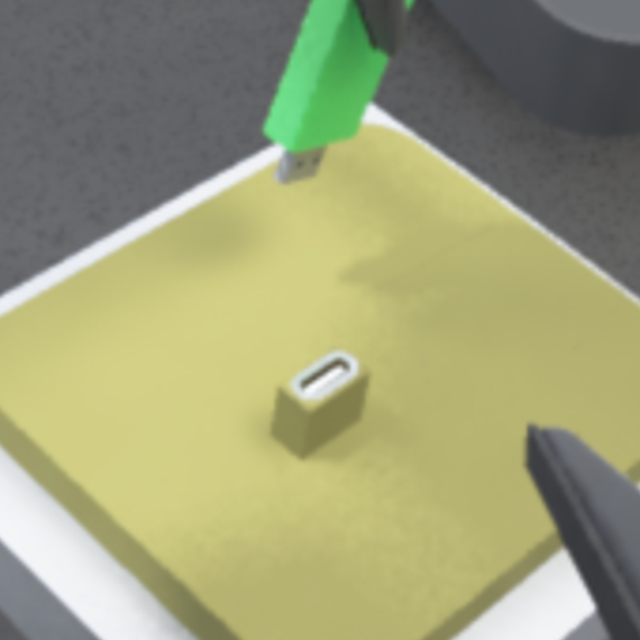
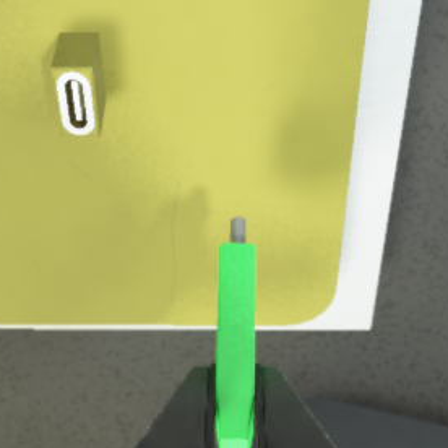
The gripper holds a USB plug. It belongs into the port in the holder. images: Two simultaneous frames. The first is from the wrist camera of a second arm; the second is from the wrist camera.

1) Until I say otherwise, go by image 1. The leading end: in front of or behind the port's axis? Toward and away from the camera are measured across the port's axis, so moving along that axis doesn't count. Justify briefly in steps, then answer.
Image 1: leading end at [294, 176], port at [325, 375]
Image 2: leading end at [238, 230], port at [76, 104]
Let g be the gap along the axis, d the offset away from image 1's camera, and s the offset to the right in image 1
s ≈ -8.7 mm
In image 1 it looks 27.1 mm out along the axis: 0.68 g + 0.74 d + 0.02 s = 27.1
In image 2 it looks 28.7 mm across the axis (right is positive): 0.82 d - 0.57 s = 28.7
Solving: g = 8.6 mm, d = 29.0 mm
Final answer: Behind
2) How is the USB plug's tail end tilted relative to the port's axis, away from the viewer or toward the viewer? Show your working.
If it were straight, the USB plug would be seen about 49° from end-on
It's seen about 62° from end-on
Its tail end leans 62 - 49 = 13° away from the viewer, so its leading end points toward the viewer
Final answer: Away
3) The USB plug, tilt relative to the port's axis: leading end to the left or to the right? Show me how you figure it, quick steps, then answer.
Leading end at [294, 176]
20 mm back along its center line: [341, 57]
If it were straight, that would be at [310, 66]
The difference has a component of 28.5 px to the right
At about 7.39 px/mm, that's 28.5 / 7.39 = 3.9 mm
Its tail end leans asin(3.9 / 20) = 11° that way, so its leading end points to the left
Final answer: Left
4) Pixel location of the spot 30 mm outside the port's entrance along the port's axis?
[356, 211]
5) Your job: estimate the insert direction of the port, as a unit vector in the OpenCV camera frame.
[-0.07, 0.62, 0.78]
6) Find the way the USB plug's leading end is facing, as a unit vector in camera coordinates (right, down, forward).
[-0.29, 0.73, 0.62]
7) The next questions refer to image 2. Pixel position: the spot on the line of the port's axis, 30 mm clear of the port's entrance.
[50, 229]
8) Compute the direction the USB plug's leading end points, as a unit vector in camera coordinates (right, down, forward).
[0.02, -0.91, 0.42]
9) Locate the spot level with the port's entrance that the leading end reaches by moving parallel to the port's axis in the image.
[238, 196]
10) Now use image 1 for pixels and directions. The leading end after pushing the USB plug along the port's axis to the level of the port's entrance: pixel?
[287, 222]
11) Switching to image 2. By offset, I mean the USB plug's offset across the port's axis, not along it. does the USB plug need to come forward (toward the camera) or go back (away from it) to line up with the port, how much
forward, 13.8 mm
